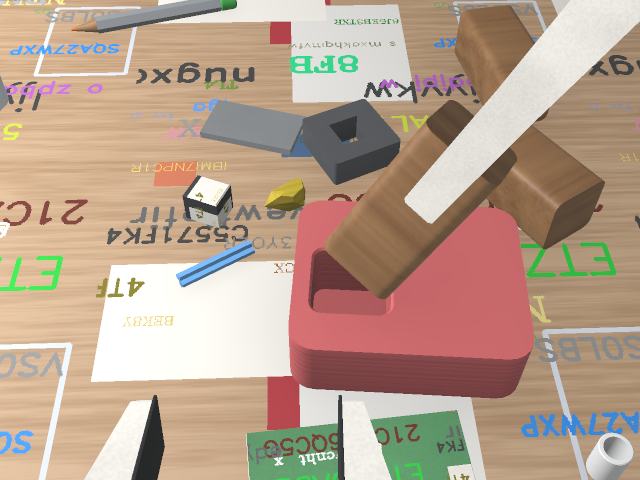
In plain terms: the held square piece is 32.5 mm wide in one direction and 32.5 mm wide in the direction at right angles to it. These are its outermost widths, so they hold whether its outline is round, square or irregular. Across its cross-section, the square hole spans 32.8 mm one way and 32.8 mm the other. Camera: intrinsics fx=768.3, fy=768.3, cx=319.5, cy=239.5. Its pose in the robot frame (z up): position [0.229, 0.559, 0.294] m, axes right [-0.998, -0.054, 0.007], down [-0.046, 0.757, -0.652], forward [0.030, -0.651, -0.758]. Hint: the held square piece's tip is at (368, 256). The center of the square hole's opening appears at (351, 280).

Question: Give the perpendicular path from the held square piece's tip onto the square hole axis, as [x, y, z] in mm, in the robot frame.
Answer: [6.0, -0.5, 0.0]

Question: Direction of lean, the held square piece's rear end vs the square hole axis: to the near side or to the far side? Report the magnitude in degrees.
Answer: 7° to the far side

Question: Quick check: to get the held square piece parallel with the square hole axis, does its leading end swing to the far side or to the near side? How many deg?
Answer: 7° to the far side

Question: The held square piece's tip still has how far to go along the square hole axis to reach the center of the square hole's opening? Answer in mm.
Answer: 17 mm

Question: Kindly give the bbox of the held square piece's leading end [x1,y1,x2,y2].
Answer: [319, 212, 413, 303]

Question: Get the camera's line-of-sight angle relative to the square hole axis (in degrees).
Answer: 38

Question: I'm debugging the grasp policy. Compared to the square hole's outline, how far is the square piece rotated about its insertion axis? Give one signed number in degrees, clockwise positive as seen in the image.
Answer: 29°

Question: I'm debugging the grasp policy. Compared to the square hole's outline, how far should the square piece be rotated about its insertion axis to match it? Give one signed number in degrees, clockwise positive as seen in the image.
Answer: -29°

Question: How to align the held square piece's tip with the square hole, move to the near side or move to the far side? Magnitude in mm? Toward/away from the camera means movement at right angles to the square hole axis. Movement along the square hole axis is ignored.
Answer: 0 mm

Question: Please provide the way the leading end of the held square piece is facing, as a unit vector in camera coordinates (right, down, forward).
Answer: [-0.51, 0.61, 0.61]

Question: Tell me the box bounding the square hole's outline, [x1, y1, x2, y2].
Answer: [309, 248, 391, 314]

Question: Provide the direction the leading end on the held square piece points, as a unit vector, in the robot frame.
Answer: [0.50, 0.10, -0.86]

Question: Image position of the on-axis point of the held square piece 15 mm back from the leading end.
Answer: (389, 232)

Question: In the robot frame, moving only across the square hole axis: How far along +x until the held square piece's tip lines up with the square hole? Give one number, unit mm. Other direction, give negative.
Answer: 6

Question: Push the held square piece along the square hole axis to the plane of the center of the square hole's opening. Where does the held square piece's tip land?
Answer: (366, 281)

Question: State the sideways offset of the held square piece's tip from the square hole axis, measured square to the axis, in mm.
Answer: 6
